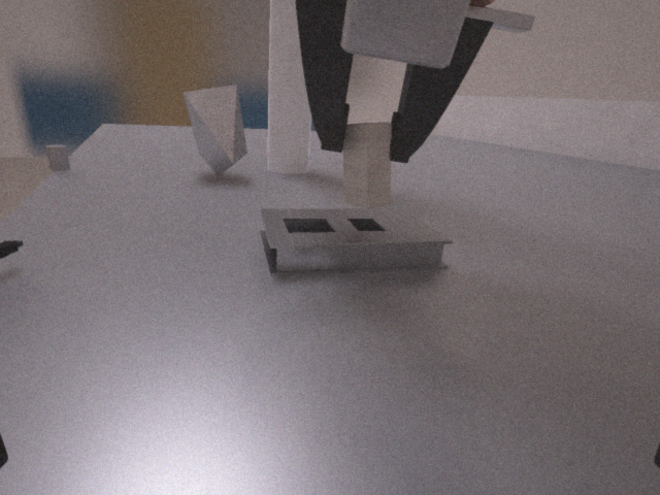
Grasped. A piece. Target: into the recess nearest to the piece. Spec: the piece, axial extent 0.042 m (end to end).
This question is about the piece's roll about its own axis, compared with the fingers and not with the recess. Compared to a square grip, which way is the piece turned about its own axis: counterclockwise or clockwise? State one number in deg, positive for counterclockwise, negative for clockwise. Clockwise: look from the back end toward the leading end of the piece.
31
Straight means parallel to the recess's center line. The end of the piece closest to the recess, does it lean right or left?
It leans right.
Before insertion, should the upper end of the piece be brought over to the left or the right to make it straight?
right
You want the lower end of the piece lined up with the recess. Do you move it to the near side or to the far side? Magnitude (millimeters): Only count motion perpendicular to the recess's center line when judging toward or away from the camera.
Far side, 4.0 mm
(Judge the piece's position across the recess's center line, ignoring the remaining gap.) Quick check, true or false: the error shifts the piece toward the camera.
True
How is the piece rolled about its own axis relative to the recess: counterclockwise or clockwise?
Counterclockwise
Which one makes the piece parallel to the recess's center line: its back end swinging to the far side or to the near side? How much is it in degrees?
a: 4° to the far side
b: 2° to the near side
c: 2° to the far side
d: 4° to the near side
d
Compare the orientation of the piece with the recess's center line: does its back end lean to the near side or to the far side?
Far side
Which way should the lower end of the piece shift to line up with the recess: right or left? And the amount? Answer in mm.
Right, 0.5 mm
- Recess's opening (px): (365, 224)
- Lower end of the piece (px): (366, 204)
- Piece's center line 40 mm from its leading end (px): (366, 128)
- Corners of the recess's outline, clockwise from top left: (346, 218), (372, 218), (386, 230), (358, 231)
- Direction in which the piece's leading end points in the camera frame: [0.04, 0.96, 0.27]
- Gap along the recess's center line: 12.6 mm
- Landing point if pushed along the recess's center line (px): (364, 226)
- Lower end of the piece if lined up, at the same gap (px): (368, 202)
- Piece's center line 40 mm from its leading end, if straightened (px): (374, 128)
